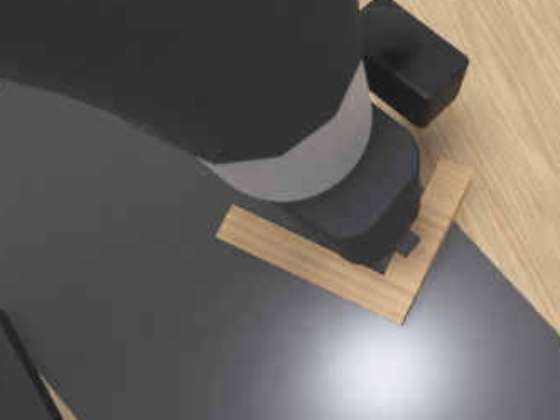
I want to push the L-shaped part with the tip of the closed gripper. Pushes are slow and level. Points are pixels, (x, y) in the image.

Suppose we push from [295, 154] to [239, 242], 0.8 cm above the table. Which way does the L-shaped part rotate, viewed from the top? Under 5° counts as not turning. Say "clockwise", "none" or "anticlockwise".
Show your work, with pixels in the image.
In the image, it goes mostly down.
The center of mass is at [363, 251].
The push's line passes left of the center of mass.
Pushing down, left of the center of mass, turns it counterclockwise.
Answer: anticlockwise
